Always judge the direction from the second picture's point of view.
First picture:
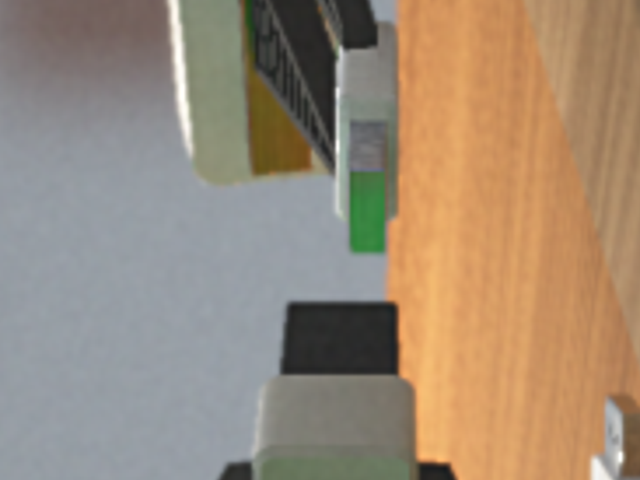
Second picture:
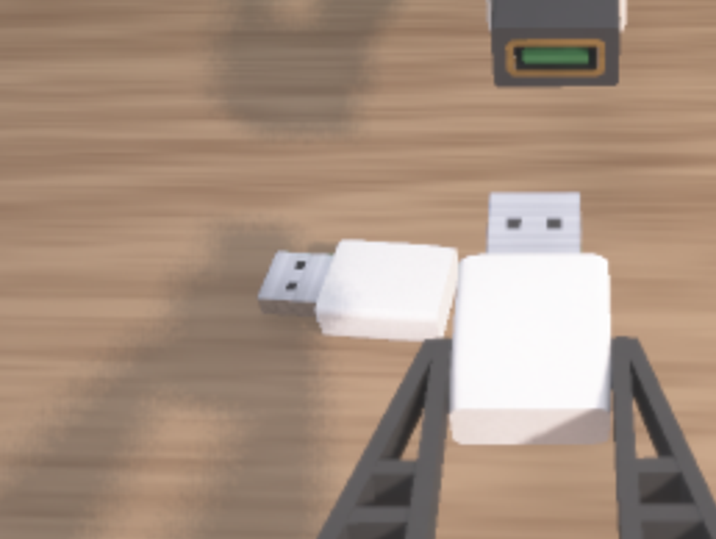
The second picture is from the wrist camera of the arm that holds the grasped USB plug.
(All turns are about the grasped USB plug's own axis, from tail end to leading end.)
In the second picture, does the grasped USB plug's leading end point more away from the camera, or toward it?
Away
